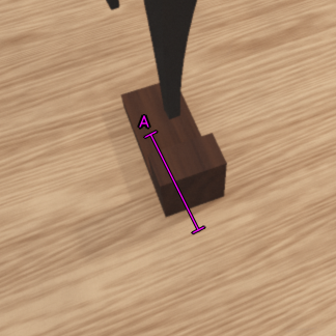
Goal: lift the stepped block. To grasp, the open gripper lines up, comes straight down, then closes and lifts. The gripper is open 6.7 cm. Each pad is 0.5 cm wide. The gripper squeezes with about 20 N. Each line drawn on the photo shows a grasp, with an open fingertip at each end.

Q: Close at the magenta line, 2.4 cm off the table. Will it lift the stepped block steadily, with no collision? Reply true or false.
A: true
